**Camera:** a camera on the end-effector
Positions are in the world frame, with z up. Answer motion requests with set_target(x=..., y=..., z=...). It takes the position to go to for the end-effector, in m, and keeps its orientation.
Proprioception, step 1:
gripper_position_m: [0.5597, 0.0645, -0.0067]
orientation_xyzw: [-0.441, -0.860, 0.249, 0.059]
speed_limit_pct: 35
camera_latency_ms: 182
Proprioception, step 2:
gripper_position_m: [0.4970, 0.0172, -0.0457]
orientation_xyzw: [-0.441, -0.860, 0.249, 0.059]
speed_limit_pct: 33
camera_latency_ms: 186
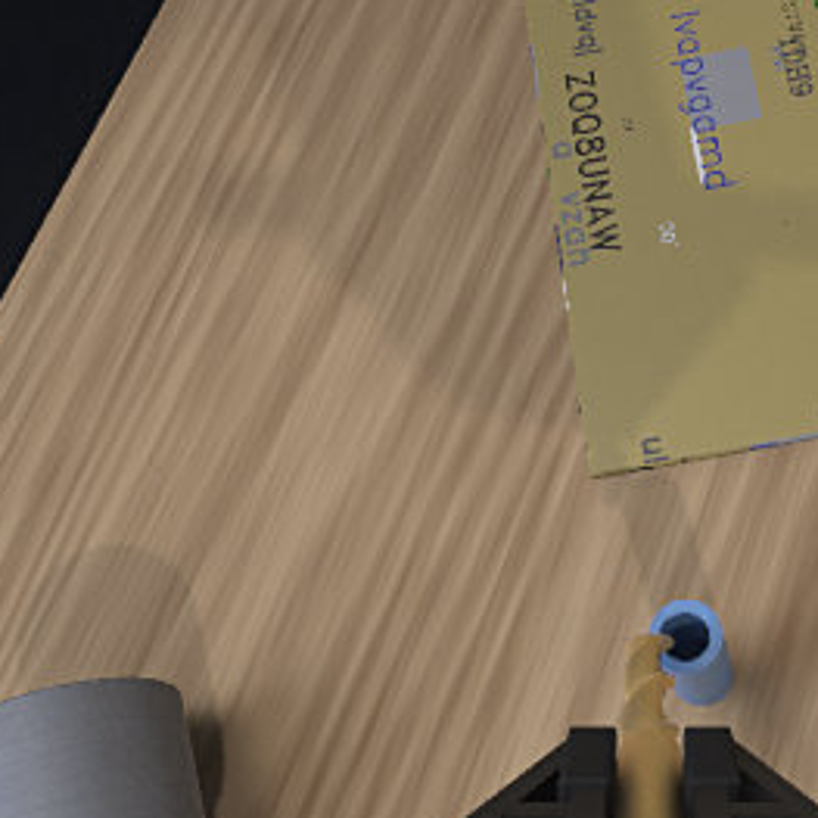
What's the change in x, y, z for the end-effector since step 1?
[-0.0627, -0.0473, -0.0390]
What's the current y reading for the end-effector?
0.0172
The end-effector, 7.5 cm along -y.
set_target(x=0.4970, y=-0.0578, z=-0.0457)
